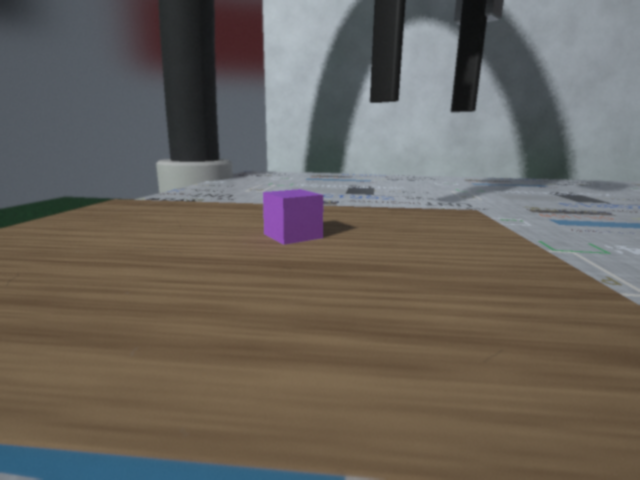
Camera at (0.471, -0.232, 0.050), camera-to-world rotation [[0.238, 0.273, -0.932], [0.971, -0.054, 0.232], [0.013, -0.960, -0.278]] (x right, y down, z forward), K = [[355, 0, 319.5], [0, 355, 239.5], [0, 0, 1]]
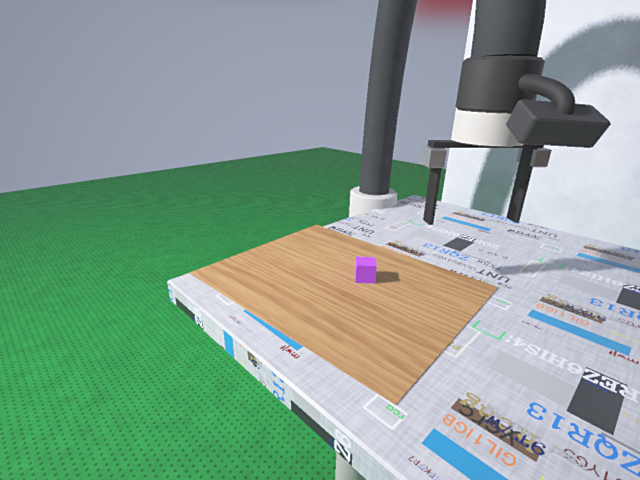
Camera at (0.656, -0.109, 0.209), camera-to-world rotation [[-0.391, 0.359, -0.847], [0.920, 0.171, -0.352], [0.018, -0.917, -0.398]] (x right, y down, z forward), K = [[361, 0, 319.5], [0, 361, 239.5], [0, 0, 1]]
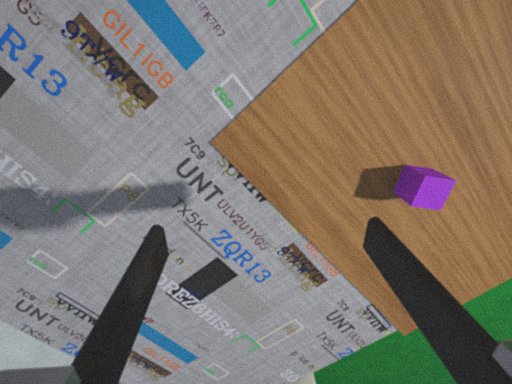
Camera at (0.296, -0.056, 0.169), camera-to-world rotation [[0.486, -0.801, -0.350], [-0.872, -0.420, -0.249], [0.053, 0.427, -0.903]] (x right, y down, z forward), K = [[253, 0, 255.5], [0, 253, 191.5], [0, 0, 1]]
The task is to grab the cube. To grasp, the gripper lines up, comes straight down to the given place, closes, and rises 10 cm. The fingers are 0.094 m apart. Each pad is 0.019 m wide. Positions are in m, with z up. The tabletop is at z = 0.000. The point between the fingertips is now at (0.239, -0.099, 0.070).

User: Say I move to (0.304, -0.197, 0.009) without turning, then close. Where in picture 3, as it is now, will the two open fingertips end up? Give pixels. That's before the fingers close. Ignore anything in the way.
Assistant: (360, 171) and (490, 167)

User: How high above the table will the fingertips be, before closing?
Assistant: 0.009 m

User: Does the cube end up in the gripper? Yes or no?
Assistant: Yes
